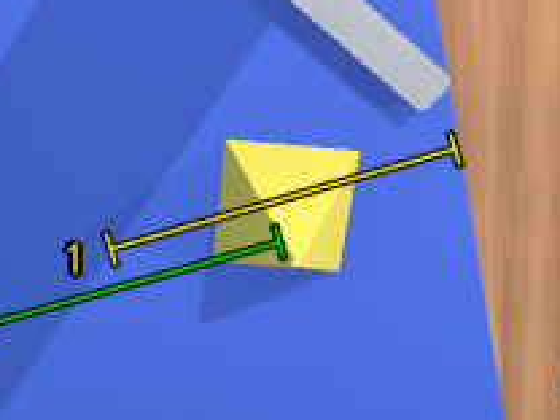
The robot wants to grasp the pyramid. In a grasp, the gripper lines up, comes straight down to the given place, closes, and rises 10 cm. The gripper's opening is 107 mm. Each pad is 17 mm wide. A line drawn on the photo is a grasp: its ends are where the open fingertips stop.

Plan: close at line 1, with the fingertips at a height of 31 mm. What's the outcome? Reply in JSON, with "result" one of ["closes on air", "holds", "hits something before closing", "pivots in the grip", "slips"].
{"result": "slips"}
